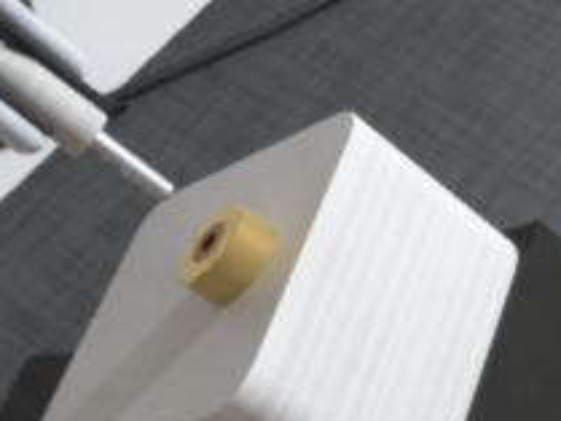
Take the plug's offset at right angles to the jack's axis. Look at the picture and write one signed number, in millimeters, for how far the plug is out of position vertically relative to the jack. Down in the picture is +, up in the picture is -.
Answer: -2.6 mm
